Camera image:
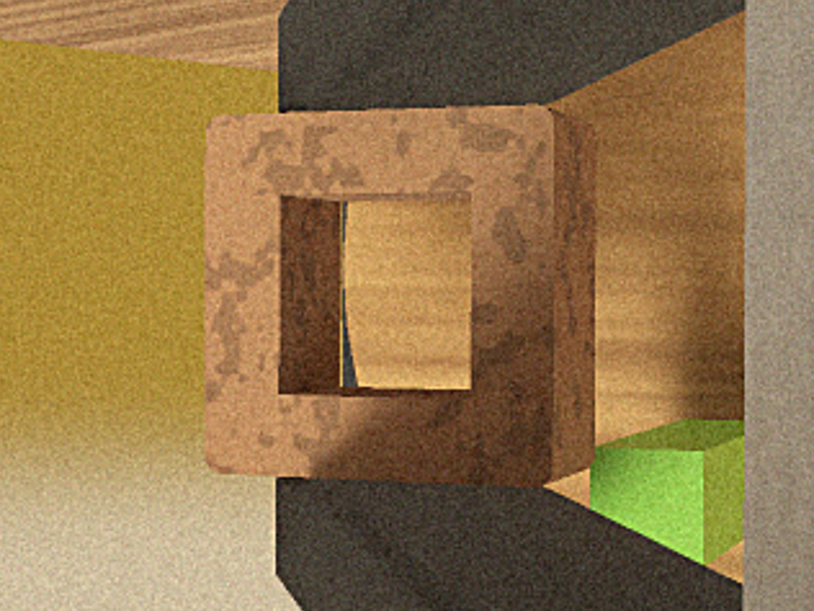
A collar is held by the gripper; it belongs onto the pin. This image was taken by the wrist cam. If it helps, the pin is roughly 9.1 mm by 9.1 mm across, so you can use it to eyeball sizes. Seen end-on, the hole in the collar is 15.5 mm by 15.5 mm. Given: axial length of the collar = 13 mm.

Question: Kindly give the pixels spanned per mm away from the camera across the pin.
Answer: 12.4

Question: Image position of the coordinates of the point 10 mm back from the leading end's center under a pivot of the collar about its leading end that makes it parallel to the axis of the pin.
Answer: (388, 294)

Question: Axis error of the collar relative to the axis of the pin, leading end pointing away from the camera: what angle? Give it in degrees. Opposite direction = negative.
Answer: 0

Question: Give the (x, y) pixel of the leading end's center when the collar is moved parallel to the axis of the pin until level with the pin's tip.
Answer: (429, 294)

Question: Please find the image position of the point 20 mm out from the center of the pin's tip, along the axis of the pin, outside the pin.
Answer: (585, 535)

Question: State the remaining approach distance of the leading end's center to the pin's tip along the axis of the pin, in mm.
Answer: Hard to tell from nearly end-on: roughly 0 to 14 mm. A look from the side would help.

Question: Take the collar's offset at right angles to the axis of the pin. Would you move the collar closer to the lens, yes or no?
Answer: Yes

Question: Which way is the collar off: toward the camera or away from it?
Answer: Away from the camera, 14.4 mm.

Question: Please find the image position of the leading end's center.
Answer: (428, 294)

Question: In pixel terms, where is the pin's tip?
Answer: (645, 506)

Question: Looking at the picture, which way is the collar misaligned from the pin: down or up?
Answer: Up

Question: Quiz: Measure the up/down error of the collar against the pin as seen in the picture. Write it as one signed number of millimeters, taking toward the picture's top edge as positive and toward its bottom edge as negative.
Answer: +20.0 mm
